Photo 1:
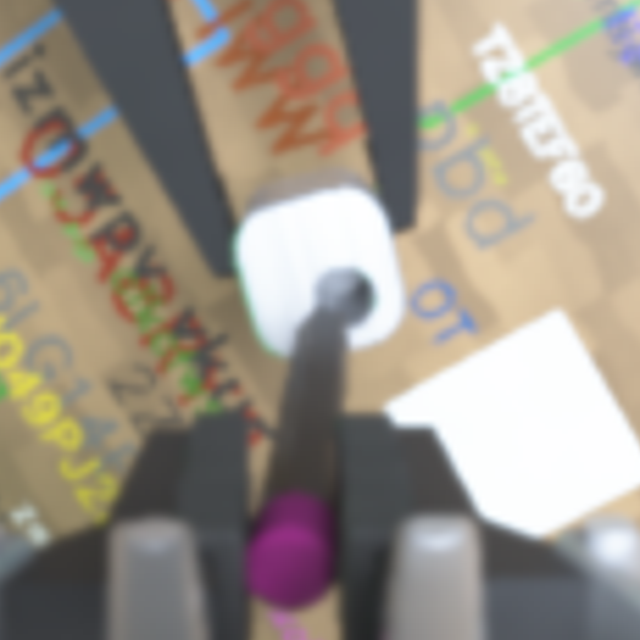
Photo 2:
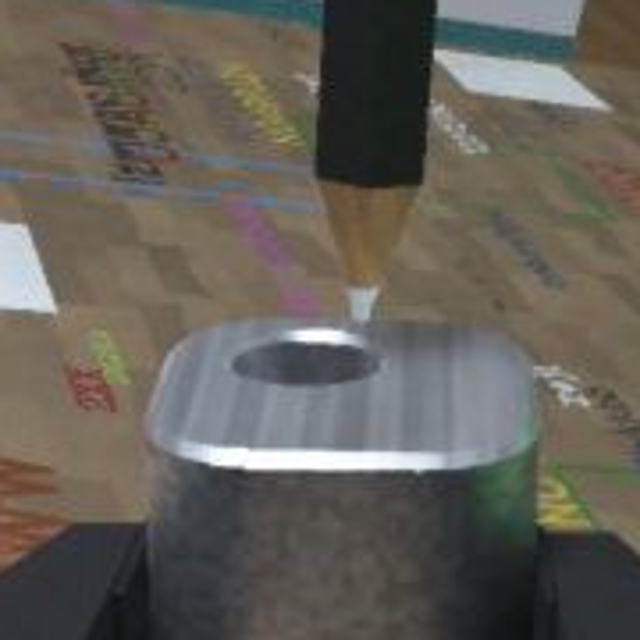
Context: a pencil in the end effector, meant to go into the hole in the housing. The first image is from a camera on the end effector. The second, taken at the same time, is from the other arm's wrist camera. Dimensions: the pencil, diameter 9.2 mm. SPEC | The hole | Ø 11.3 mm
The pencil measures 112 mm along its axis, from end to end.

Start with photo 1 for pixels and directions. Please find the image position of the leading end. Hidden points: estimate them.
[326, 314]
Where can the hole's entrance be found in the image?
[345, 298]
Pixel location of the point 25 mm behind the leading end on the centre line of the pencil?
[321, 350]
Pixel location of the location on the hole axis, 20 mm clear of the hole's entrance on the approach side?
[350, 323]
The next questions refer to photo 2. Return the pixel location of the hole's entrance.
[305, 357]
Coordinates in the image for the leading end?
[359, 319]
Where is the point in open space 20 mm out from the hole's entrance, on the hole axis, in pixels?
[304, 94]
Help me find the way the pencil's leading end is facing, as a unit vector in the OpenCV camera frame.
[-0.07, 0.94, 0.35]
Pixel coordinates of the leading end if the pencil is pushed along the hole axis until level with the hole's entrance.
[359, 351]
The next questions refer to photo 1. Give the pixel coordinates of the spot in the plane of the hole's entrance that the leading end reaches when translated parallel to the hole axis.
[325, 311]
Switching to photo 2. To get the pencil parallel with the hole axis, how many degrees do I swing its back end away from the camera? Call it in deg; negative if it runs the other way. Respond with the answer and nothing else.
0.9
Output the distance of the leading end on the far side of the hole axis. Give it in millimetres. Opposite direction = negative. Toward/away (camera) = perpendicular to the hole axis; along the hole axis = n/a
1
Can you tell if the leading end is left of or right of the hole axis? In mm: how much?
4 mm right
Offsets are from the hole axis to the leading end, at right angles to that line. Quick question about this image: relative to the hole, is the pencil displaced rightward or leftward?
It's displaced rightward.
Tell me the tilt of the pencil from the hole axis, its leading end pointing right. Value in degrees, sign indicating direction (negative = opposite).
-3.3
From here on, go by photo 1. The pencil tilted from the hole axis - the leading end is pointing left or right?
right
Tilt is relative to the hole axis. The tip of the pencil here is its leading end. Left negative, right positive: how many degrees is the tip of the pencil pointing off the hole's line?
3.4°
